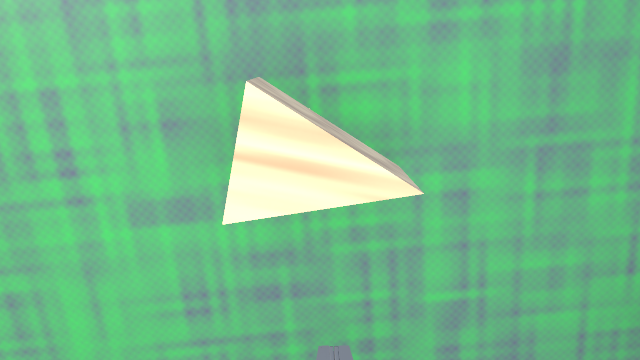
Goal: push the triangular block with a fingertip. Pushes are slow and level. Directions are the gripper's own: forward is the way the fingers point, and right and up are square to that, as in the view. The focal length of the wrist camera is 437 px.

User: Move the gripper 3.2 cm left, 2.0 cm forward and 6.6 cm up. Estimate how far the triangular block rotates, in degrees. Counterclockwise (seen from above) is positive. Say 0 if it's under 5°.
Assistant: -48

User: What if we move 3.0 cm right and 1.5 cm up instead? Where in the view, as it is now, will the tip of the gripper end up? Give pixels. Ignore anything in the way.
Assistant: (434, 325)

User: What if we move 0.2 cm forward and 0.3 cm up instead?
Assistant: (333, 344)
